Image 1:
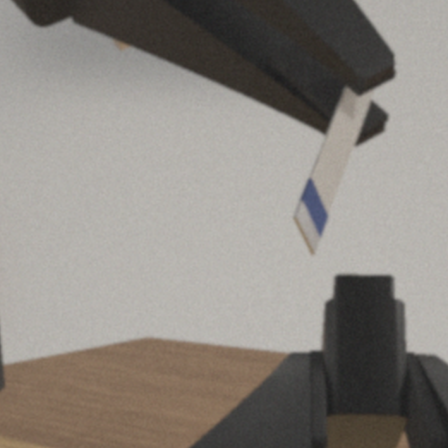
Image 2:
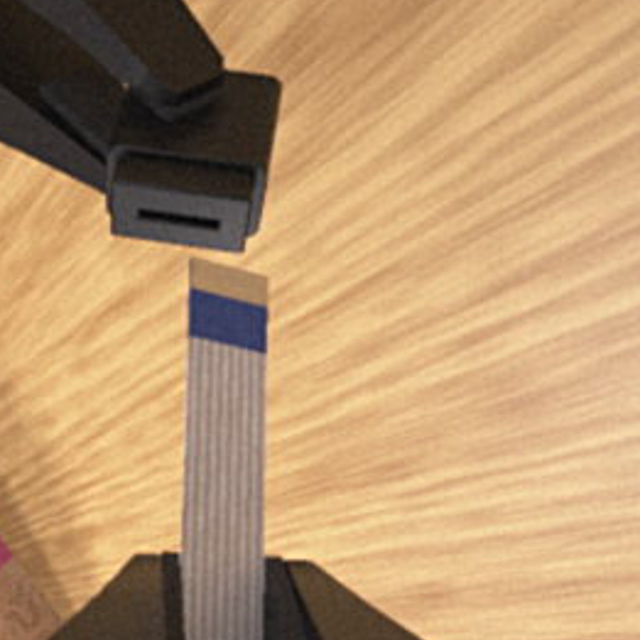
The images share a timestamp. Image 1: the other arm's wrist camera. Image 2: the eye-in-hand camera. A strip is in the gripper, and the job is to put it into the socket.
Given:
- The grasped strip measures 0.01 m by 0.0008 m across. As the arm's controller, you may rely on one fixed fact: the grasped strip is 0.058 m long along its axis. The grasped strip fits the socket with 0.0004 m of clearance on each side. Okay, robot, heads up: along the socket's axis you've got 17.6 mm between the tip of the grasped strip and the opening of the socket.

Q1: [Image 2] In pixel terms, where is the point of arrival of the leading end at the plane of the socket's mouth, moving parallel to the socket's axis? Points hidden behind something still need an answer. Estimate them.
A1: [247, 167]
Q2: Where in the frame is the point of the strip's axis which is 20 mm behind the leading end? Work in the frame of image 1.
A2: [332, 162]
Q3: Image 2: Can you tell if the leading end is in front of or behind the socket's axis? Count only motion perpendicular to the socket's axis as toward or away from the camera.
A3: In front
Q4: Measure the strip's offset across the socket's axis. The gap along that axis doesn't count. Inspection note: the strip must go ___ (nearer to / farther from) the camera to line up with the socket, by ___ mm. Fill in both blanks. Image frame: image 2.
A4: Farther from, 10 mm
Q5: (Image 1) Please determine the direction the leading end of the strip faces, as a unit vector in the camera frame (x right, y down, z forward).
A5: [-0.28, 0.83, -0.48]
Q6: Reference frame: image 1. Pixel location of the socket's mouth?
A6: [359, 301]
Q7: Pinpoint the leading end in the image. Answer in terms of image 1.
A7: [304, 236]
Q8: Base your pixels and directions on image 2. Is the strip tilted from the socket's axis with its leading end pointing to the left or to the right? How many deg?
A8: 9° left
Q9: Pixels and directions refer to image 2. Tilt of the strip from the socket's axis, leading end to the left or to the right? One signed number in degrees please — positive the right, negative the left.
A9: -9
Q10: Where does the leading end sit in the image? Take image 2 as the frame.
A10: [229, 267]
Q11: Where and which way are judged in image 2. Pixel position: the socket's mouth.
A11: [178, 219]
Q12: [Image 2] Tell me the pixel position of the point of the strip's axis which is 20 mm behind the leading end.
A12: [225, 427]
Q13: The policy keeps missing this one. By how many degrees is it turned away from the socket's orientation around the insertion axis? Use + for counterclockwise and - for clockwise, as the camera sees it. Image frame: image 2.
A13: -23°
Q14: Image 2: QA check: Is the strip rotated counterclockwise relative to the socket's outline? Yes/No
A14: No
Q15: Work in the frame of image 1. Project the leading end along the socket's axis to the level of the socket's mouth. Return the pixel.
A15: [302, 321]
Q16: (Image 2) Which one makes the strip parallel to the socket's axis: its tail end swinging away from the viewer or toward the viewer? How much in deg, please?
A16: 15° toward
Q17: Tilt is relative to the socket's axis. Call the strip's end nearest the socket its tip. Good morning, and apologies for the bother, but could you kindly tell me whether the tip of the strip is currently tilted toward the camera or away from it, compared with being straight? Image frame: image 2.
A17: Toward
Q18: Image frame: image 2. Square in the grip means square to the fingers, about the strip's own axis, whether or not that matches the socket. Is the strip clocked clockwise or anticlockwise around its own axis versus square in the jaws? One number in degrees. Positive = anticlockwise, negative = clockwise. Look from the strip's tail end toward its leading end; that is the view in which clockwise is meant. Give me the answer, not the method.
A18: -23
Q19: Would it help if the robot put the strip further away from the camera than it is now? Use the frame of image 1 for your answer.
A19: No
